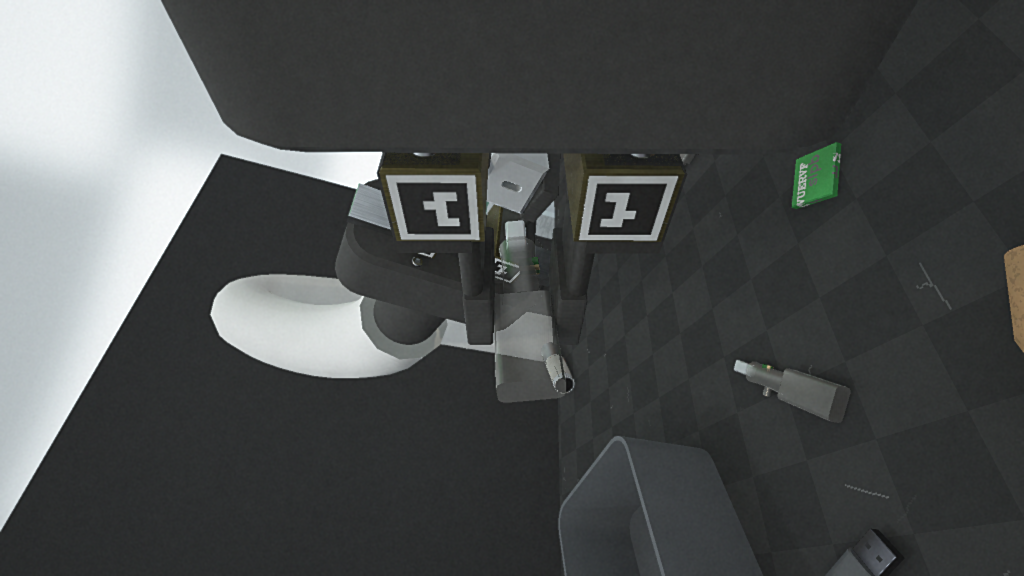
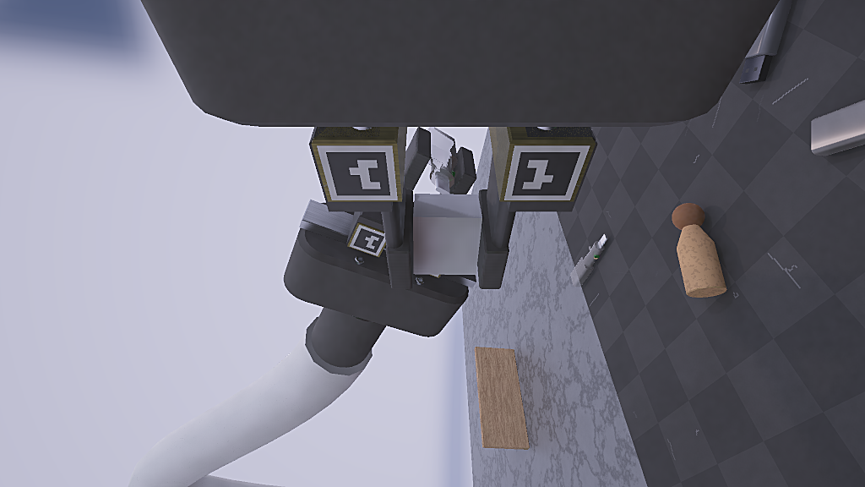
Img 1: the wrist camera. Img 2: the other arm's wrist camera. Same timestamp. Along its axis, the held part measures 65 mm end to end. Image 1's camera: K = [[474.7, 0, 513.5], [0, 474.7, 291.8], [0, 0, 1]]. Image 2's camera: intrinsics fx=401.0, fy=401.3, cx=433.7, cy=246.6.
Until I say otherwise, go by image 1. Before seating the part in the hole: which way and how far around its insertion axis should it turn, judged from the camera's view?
clockwise 29°
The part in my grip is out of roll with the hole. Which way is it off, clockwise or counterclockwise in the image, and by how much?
Counterclockwise, by 29°.
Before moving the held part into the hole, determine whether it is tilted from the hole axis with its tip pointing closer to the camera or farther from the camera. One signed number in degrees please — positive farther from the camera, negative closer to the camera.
+3
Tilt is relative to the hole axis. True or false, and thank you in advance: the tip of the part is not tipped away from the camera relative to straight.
False
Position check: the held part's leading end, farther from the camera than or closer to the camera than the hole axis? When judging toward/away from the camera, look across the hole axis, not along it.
closer
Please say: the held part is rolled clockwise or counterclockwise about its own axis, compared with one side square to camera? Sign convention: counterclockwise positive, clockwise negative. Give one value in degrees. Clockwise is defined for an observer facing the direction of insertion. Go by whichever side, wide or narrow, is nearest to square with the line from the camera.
-1
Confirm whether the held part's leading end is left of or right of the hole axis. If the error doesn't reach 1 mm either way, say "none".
none
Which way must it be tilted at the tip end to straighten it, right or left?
right
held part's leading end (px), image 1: (514, 223)
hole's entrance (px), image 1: (511, 186)
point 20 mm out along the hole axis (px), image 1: (513, 221)
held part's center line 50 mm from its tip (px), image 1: (526, 339)
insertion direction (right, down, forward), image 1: [-0.03, -0.74, 0.67]
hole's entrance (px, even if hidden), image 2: (446, 219)
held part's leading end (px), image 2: (442, 191)
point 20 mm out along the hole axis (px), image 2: (445, 191)
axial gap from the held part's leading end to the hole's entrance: 24 mm
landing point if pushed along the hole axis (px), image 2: (444, 225)
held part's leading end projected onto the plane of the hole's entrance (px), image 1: (512, 180)
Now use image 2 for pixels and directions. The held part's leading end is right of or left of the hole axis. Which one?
left
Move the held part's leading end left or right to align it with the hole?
right
